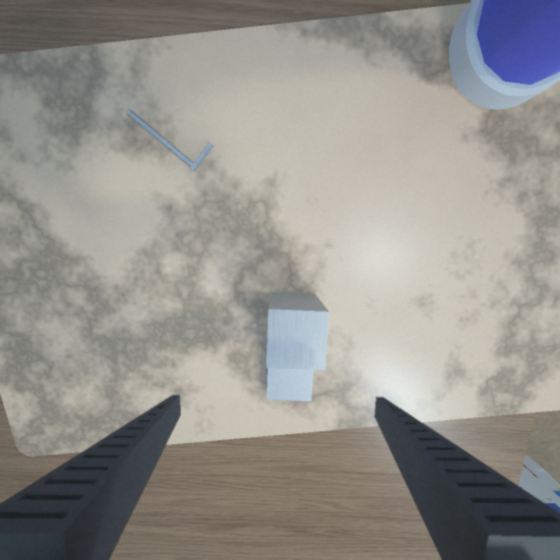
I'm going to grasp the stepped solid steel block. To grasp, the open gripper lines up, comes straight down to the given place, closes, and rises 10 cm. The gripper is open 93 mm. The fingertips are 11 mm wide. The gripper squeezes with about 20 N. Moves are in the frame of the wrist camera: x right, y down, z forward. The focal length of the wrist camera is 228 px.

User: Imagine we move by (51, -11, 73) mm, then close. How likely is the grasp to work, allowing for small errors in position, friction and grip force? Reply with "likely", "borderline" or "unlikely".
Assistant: unlikely
